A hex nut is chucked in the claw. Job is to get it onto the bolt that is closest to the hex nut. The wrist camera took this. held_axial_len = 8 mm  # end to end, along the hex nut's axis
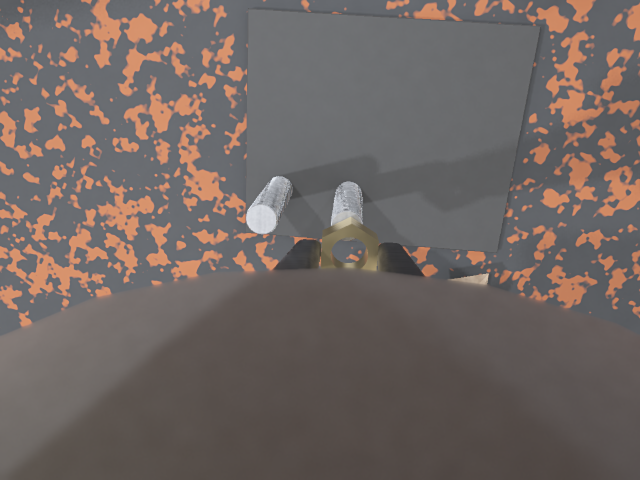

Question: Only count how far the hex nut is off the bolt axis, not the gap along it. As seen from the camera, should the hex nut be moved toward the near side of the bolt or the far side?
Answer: near
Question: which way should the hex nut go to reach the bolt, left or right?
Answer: left
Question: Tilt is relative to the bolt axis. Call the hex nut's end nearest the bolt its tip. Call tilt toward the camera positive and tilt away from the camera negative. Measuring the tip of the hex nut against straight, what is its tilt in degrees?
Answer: -3°
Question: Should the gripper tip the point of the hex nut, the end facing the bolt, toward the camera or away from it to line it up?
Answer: Toward the camera
